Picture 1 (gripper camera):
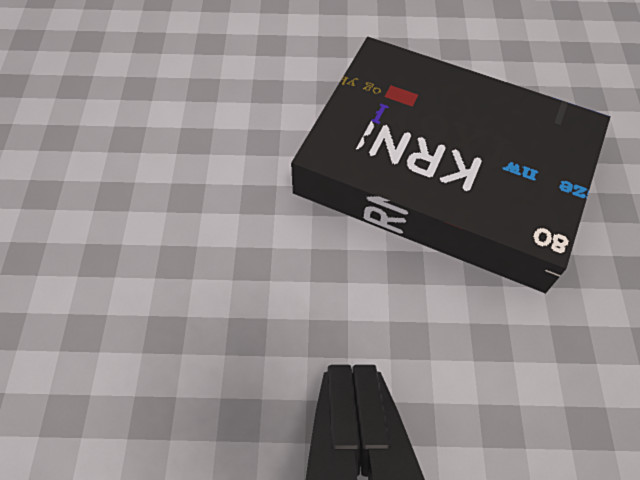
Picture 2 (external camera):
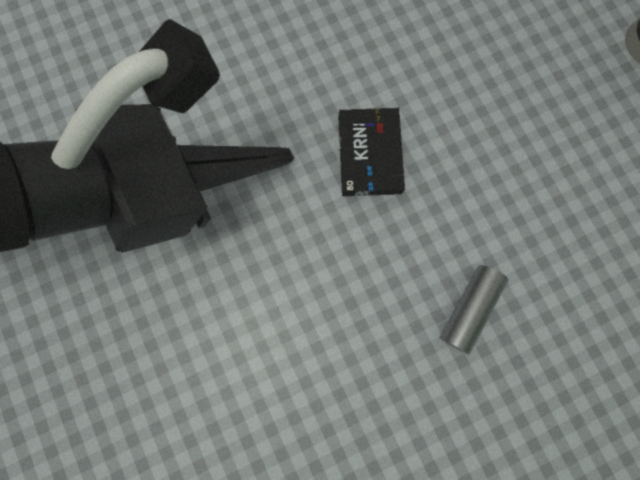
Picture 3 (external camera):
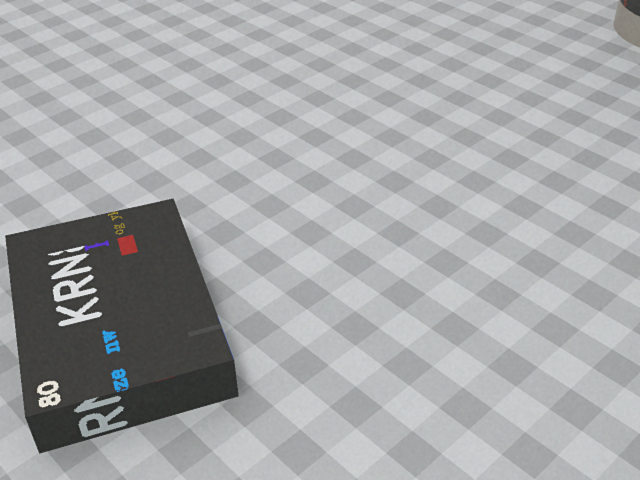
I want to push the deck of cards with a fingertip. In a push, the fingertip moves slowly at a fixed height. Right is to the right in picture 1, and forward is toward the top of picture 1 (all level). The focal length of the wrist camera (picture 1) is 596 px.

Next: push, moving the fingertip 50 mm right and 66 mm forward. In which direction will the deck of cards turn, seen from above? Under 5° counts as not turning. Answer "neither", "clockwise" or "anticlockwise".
anticlockwise

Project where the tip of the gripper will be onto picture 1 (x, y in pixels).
[507, 170]

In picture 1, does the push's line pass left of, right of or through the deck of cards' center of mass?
Right of it
